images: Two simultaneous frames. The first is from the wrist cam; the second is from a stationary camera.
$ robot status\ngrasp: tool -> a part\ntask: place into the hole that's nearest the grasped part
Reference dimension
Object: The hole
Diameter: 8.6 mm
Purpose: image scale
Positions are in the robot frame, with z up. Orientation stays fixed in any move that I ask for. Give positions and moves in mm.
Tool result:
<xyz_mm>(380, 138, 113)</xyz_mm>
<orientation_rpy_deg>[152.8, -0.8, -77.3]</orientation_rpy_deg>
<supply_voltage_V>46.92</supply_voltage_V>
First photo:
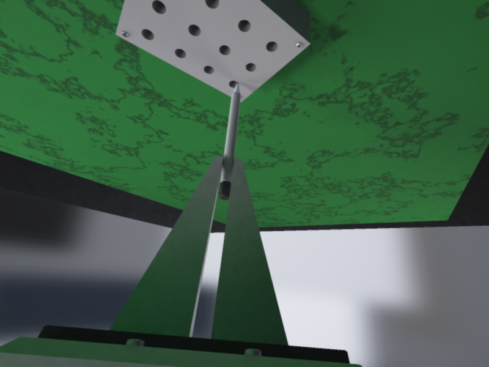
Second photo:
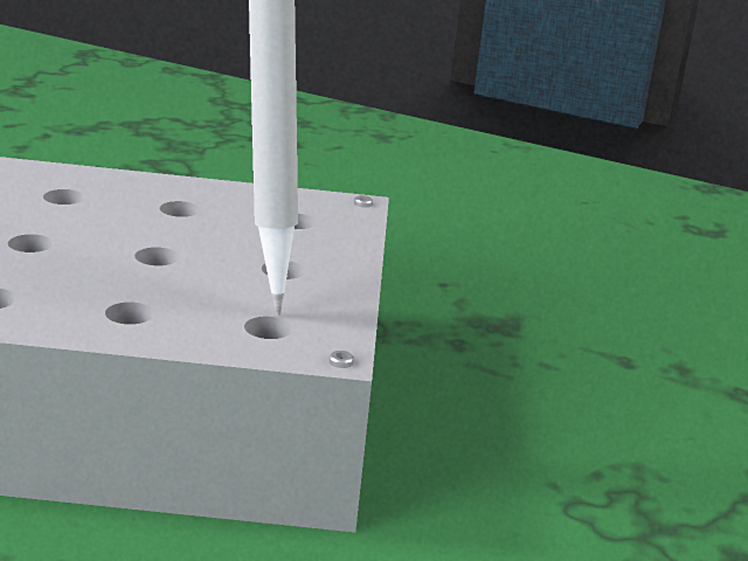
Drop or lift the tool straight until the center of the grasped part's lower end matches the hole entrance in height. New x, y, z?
(380, 138, 113)
